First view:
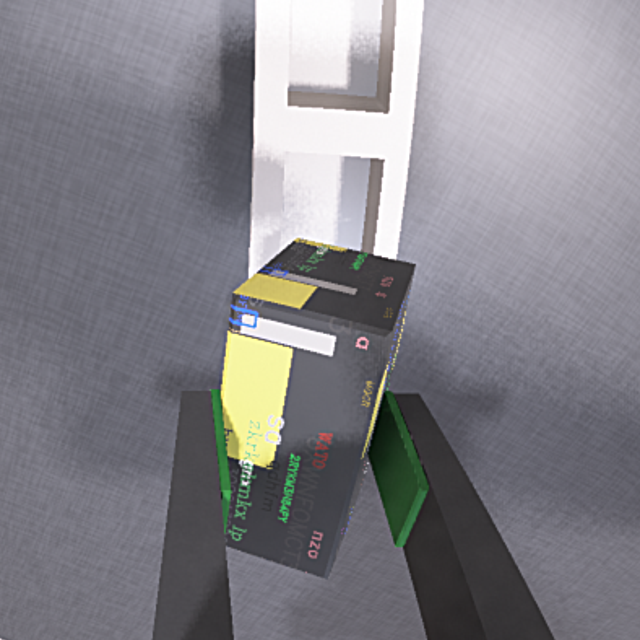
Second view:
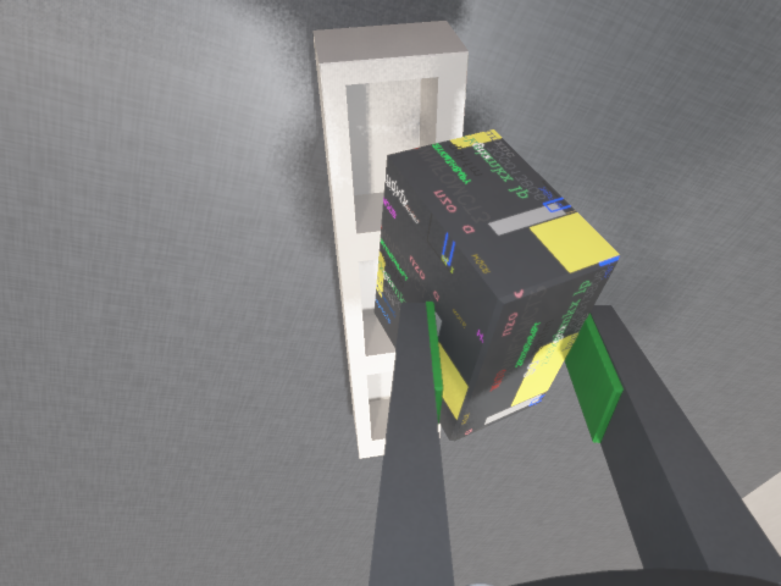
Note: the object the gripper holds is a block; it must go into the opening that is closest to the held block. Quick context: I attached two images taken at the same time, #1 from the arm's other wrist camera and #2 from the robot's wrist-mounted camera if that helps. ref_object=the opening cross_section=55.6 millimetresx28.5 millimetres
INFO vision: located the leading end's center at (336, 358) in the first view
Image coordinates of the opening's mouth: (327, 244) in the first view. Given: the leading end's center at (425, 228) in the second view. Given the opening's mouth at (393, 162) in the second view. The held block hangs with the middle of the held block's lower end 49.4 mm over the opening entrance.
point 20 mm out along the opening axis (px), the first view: (332, 273)
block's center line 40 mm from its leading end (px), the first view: (293, 437)
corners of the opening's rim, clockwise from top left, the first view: (285, 151), (384, 158), (363, 328), (275, 322)
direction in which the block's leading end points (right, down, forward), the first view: [0.42, -0.40, 0.81]
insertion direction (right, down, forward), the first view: [0.14, -0.57, 0.81]
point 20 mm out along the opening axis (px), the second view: (404, 195)
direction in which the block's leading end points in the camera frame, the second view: [-0.44, -0.70, 0.56]
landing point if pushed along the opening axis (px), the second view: (393, 139)
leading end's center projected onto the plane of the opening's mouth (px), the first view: (324, 270)

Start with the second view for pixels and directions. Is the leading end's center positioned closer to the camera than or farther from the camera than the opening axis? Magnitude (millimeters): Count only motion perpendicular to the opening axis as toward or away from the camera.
closer, 8.3 mm

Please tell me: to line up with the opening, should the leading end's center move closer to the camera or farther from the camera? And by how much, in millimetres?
farther, 8.3 mm

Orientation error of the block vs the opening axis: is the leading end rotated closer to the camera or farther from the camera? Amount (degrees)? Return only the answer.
closer, 13 deg

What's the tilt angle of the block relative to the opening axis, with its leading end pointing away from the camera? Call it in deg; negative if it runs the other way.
-13

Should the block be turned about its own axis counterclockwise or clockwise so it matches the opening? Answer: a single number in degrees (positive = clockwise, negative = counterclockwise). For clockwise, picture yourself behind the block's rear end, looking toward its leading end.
-3

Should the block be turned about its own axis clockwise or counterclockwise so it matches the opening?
counterclockwise

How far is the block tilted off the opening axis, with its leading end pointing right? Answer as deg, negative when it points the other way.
-14

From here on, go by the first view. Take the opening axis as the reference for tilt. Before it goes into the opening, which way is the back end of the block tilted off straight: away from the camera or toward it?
The back end is tilted 12° toward the camera.

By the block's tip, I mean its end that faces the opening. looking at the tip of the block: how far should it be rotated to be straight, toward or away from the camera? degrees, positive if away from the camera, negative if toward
-12°
